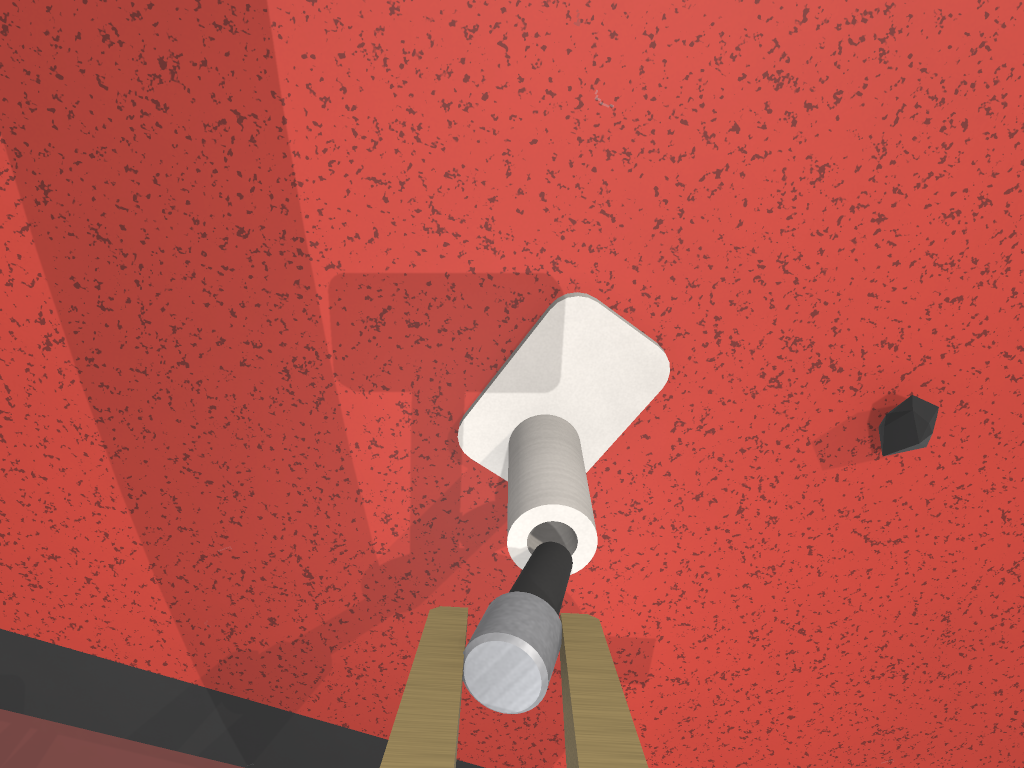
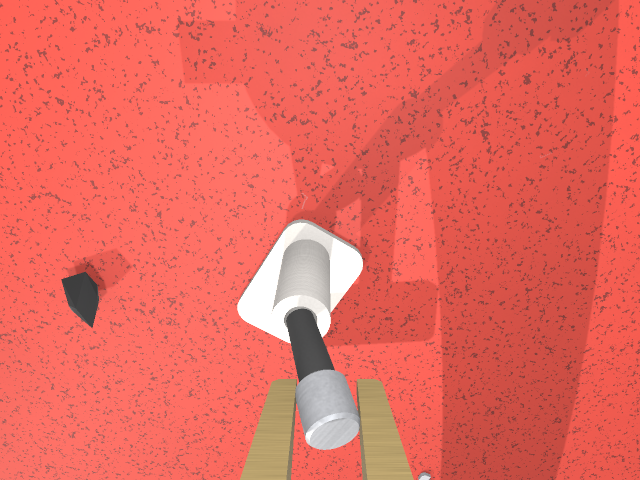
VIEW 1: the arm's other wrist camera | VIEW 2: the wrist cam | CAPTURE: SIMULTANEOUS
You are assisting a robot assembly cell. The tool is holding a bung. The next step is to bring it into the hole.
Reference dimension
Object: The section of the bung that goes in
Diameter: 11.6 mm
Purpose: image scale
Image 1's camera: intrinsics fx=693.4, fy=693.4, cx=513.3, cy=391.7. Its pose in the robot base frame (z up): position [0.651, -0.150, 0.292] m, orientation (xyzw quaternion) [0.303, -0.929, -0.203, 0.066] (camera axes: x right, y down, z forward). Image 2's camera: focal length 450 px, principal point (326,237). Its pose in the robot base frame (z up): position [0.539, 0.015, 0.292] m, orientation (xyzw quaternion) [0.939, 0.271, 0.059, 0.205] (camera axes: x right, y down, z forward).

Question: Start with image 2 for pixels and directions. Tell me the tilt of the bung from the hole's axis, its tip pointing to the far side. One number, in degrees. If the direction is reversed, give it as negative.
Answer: -9
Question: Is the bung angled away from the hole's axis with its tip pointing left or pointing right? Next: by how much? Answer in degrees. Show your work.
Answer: Tip at (299,318)
30 mm back along its center line: (320,387)
If it were straight, that would be at (294,377)
The difference has a component of 27.5 px right
At about 3.32 px/mm, that's 27.5 / 3.32 = 8.3 mm
Its tail end leans asin(8.3 / 30) = 16° that way, so its tip points left
Answer: left, 16°
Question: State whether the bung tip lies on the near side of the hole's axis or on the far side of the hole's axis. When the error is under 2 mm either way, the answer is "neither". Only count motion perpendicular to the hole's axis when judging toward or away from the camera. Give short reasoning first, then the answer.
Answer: Image 2: tip at (299,318), hole at (300,320)
Image 1: tip at (552,560), hole at (552,542)
Let g be the gap along the axis, d the offset away from image 2's camera, and s the offset to the right in image 2
s ≈ -0.4 mm
In image 2 it looks -0.6 mm out along the axis: 0.58 g + 0.82 d = -0.6
In image 1 it looks 4.3 mm out along the axis: 0.6 g - 0.77 d - 0.21 s = 4.3
Solving: g = 3.2 mm, d = -3.0 mm
Answer: near side
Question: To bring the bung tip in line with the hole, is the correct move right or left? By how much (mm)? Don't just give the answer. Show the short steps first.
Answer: Tip at (299,318), hole at (300,320)
Gap along the axis ≈ 3.2 mm
Pushed straight in, it lands at (300,313)
Its miss has a component of 1.1 px left
Scale that way ≈ 2.74 px/mm
Offset = 1.1 / 2.74 = 0.4 mm
Answer: right, 0.4 mm
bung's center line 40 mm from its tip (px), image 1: (510,658)
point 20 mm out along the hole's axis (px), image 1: (557,599)
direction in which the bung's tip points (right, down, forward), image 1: [0.25, -0.22, 0.94]
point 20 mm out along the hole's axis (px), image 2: (297,356)
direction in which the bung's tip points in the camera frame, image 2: [-0.26, -0.56, 0.79]
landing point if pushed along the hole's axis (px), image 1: (551,552)
